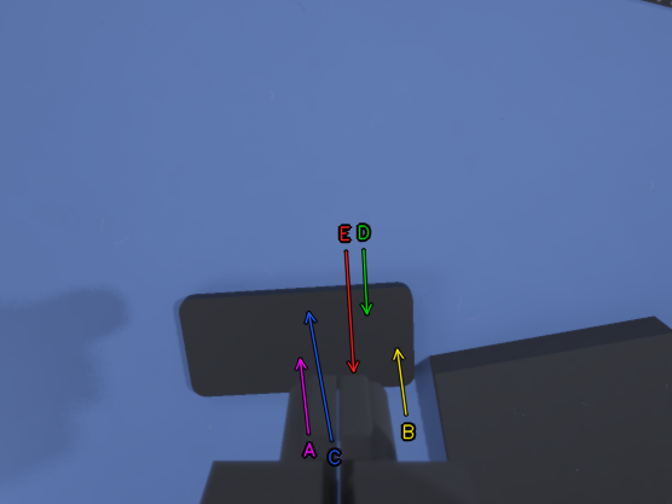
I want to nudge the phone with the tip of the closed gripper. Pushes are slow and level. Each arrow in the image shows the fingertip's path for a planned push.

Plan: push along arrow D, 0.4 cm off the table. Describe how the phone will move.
It slides, and turns clockwise by about 15° (seen from above).
